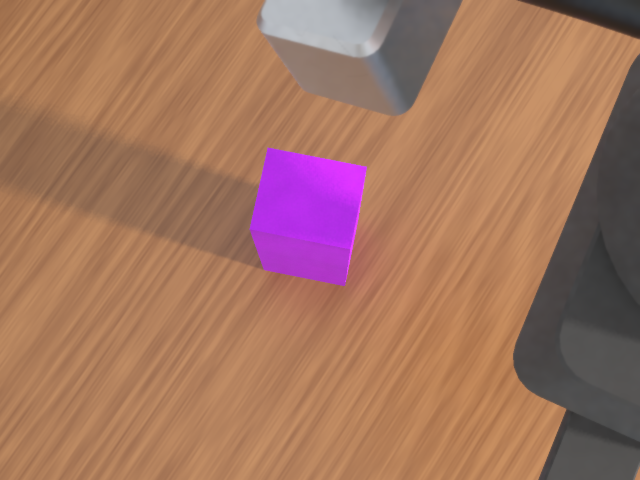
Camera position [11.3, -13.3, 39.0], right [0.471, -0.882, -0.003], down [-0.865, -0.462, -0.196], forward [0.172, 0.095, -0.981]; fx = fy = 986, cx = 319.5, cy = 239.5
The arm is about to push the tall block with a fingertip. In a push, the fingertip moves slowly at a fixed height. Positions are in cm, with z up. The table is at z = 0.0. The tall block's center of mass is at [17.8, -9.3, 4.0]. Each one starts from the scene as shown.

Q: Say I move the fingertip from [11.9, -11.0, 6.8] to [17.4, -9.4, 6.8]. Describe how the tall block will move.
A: It starts to tip over.

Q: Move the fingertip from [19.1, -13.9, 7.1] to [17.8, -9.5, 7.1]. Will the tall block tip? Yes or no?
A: Yes
